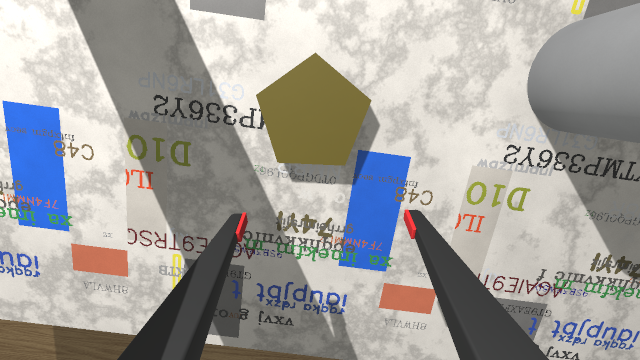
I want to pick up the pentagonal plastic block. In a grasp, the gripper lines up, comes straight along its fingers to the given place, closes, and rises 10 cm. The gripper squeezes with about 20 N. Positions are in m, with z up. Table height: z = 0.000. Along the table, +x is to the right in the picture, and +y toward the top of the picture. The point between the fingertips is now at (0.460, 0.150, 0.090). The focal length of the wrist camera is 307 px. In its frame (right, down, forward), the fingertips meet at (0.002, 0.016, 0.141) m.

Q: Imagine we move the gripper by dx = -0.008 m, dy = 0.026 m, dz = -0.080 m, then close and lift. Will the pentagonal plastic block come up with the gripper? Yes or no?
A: Yes

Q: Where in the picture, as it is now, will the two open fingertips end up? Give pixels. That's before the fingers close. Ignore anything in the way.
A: (260, 137) and (364, 134)

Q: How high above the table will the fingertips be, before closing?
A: 0.010 m
